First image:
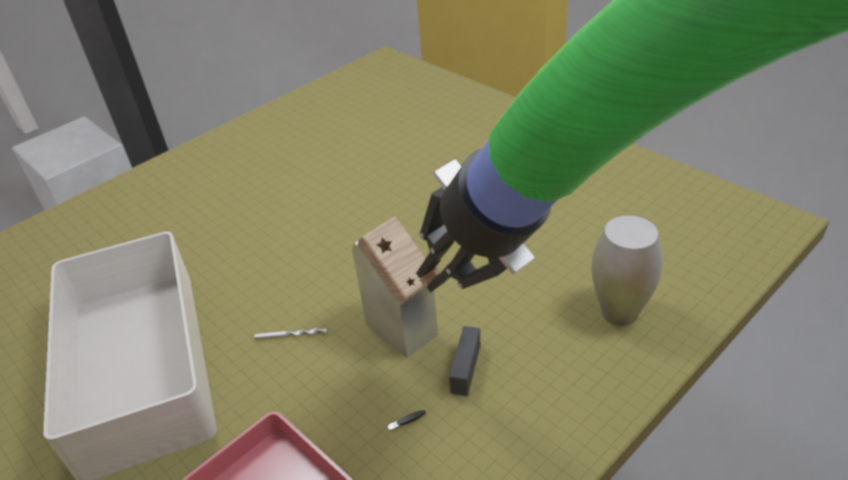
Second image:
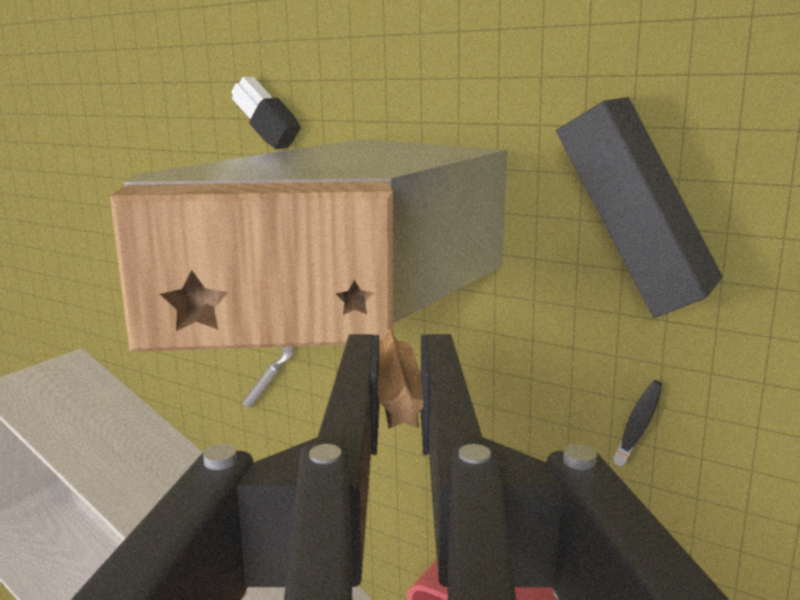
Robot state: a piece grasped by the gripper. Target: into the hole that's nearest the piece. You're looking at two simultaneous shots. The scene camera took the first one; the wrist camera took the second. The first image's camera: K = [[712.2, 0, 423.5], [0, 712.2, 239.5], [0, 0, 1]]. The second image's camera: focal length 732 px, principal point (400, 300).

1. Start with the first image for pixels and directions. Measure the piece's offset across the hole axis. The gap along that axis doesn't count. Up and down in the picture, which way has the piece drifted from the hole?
Down

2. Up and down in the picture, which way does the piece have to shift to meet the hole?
Up

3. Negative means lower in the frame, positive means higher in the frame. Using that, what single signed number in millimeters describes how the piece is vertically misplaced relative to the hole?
-7 mm

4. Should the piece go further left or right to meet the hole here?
left

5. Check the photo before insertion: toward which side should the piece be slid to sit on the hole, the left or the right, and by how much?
The left, 2 mm

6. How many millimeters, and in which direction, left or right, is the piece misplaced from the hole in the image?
2 mm, right
